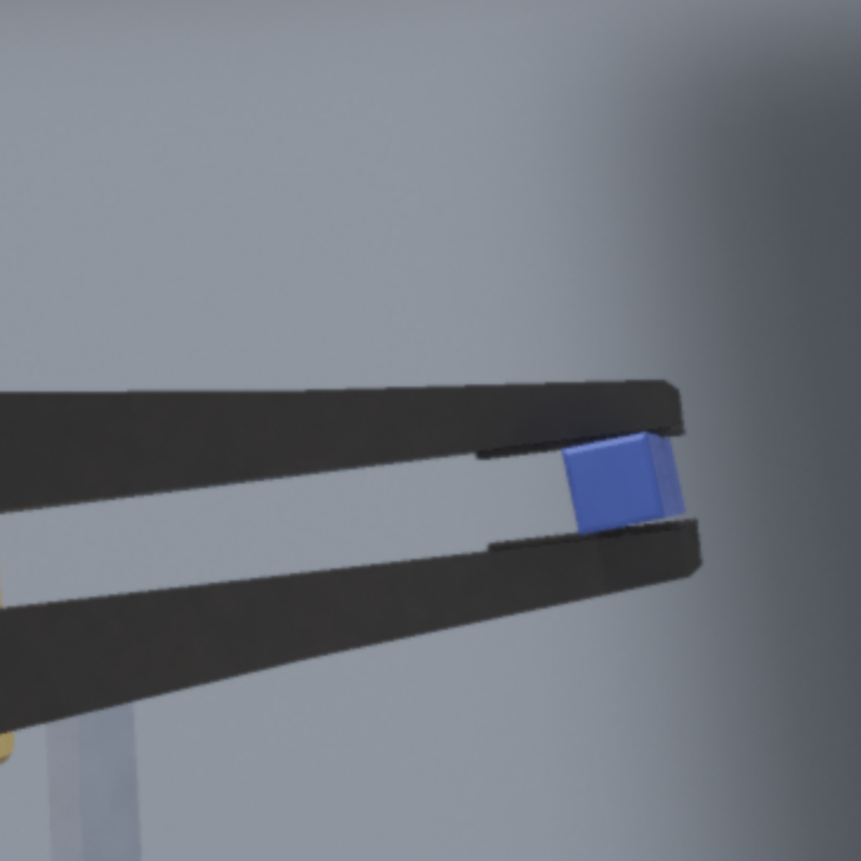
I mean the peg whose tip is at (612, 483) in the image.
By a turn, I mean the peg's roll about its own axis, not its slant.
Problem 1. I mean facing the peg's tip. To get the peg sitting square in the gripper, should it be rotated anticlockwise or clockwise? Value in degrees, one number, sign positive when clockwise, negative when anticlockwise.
5

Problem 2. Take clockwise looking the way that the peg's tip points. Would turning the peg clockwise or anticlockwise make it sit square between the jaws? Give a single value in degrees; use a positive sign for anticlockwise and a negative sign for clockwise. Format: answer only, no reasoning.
5

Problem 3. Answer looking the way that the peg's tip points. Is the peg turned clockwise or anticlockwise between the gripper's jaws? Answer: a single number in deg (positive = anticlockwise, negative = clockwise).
-5

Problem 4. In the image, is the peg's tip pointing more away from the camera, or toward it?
toward
